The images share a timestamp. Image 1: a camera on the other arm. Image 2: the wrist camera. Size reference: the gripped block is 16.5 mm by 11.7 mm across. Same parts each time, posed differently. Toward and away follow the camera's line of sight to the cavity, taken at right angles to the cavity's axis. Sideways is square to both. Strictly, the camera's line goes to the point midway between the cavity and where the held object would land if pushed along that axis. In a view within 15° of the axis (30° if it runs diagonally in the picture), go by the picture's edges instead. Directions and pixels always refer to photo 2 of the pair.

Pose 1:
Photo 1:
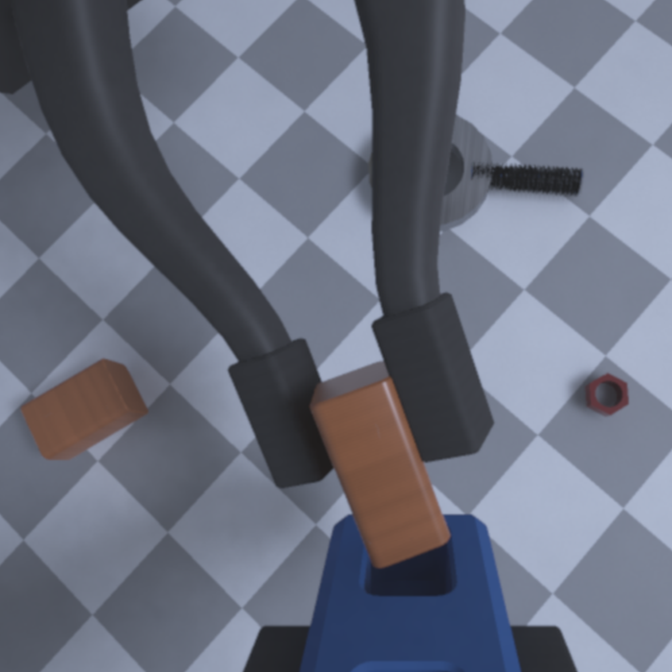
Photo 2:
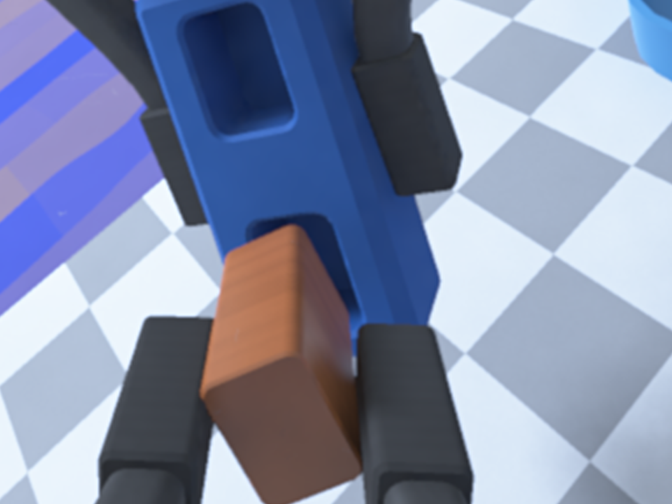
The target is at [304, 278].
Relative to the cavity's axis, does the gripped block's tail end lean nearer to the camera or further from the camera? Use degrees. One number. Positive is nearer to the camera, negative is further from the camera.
10
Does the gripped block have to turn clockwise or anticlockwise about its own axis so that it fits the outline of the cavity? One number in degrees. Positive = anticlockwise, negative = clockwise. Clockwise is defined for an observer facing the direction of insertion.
-7
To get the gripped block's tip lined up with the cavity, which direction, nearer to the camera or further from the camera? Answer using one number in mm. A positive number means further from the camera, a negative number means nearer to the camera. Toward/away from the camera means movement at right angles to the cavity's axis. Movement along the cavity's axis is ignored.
1.4

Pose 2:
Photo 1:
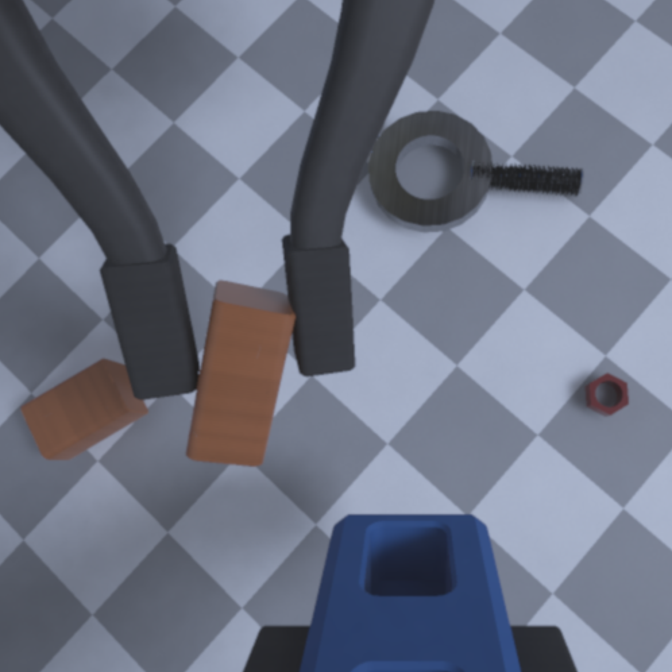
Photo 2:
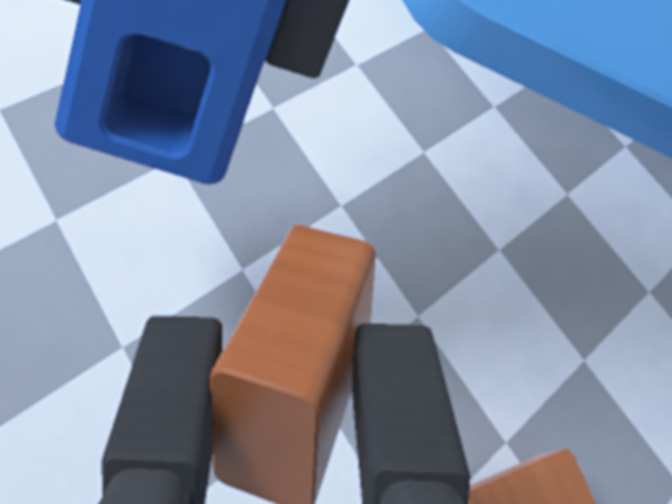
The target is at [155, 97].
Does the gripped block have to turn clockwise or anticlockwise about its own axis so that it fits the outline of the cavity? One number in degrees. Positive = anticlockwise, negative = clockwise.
-17
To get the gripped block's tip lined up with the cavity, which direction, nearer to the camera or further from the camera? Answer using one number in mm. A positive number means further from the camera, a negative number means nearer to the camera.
-12.0

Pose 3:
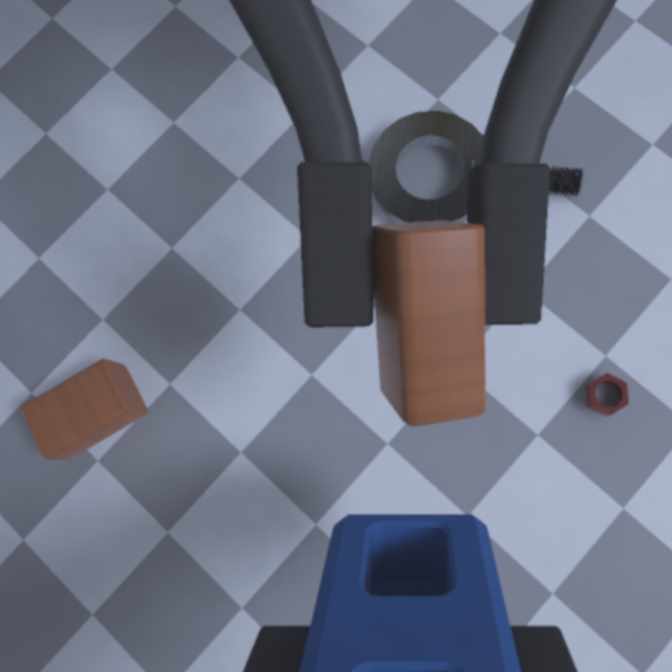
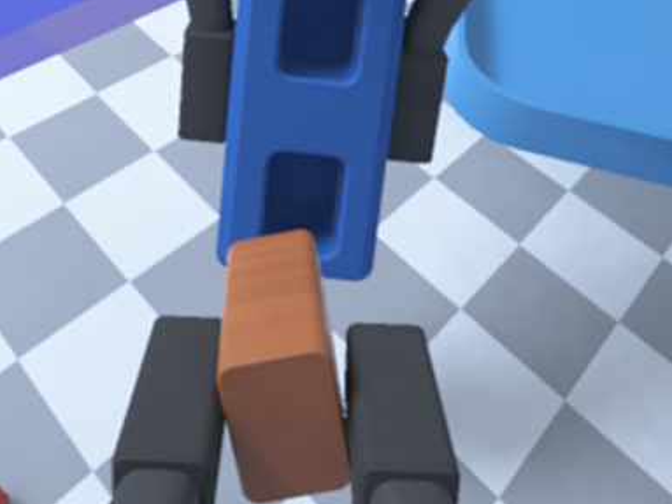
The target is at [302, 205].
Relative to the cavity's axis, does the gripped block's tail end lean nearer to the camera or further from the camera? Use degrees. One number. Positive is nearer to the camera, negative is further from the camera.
0
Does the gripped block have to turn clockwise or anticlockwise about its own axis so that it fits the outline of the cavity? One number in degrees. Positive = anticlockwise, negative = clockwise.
-16
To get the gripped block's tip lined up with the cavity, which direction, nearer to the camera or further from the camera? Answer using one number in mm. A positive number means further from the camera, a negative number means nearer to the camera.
0.1

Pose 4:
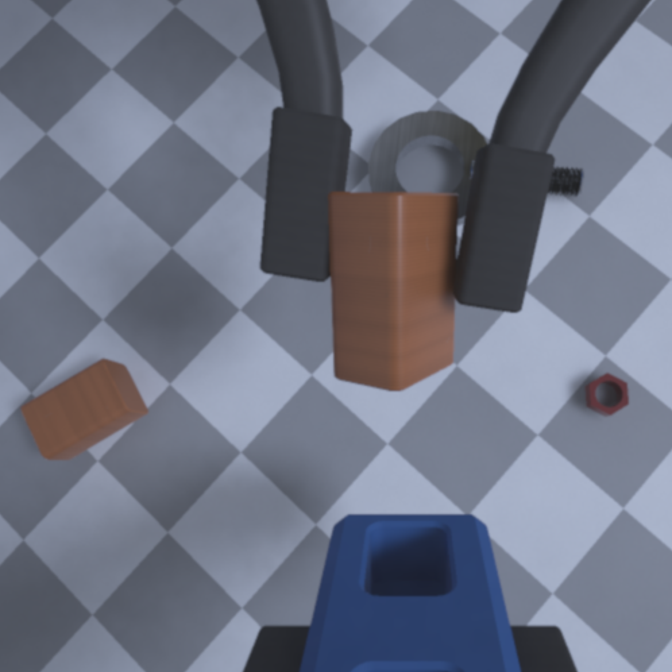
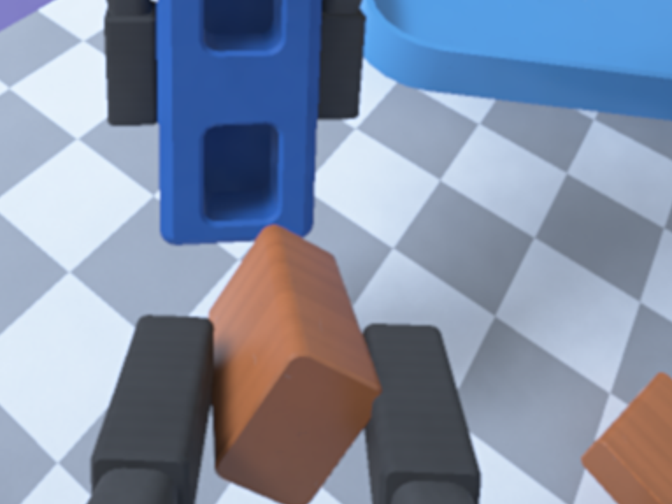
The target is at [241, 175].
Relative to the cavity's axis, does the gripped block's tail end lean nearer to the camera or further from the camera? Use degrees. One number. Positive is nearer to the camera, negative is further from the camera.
0
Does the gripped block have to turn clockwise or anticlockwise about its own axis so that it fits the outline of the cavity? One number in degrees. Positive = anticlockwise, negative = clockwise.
32
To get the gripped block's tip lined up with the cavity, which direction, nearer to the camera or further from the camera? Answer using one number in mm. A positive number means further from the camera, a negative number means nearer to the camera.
-2.2

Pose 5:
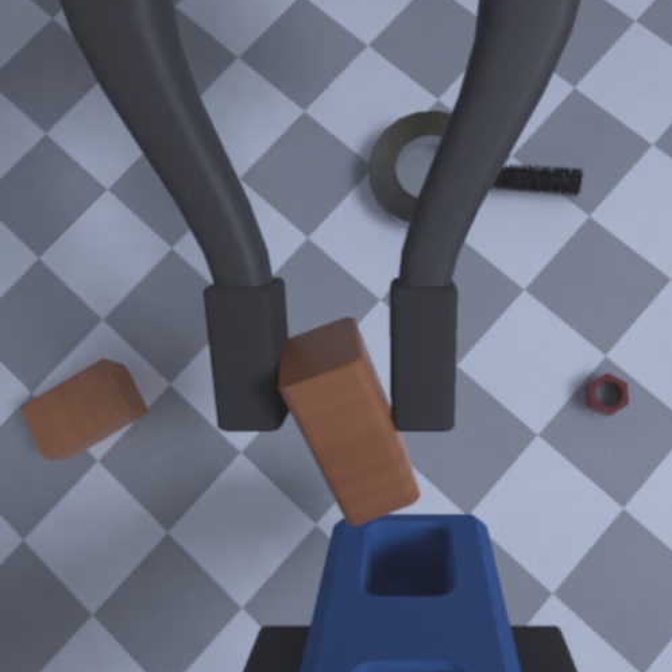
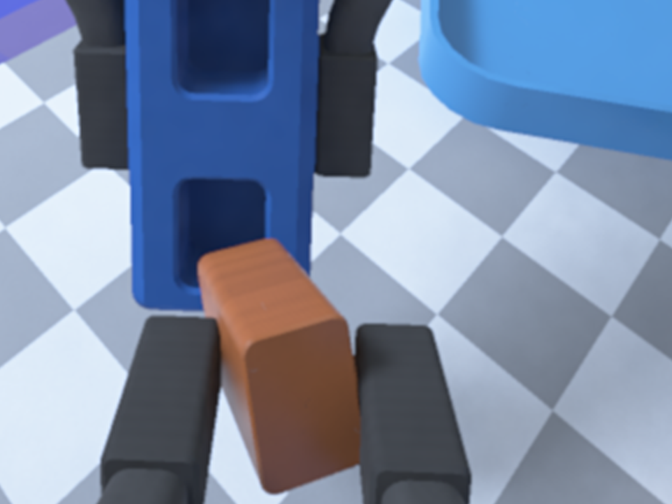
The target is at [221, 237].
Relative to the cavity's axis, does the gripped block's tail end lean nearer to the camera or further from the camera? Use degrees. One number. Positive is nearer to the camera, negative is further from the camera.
15
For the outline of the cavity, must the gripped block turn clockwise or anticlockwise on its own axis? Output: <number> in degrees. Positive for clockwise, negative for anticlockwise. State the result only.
8
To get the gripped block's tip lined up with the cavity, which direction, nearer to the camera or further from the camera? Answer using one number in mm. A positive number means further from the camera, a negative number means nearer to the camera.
-2.8

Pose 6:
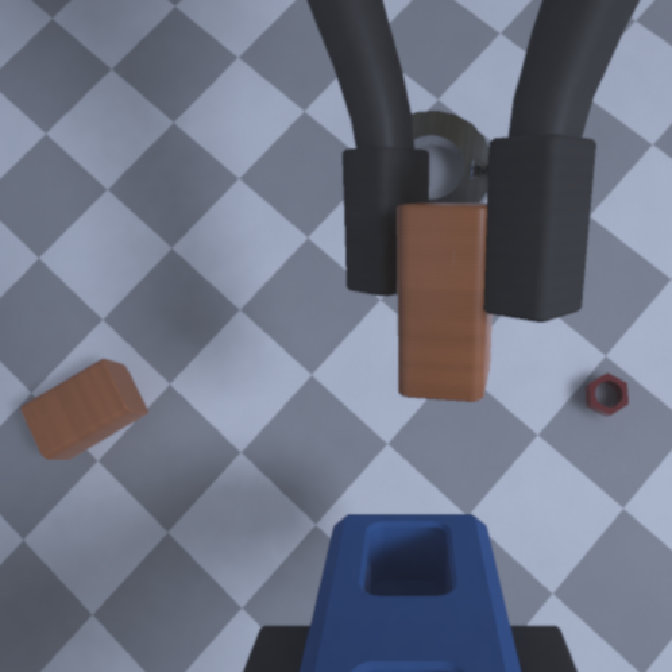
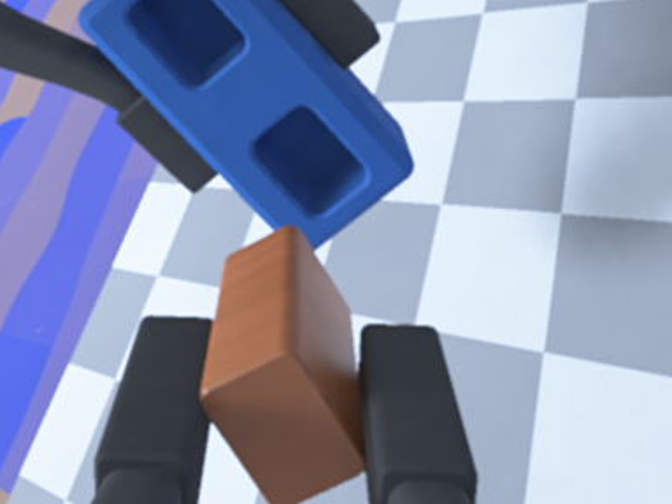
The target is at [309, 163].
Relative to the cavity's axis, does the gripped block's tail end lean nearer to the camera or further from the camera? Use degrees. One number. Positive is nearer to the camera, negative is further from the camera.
0
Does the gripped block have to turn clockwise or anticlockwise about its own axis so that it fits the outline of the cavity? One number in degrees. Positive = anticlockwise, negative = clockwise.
11
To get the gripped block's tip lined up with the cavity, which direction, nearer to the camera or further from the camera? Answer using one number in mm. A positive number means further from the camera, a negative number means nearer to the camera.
-4.9
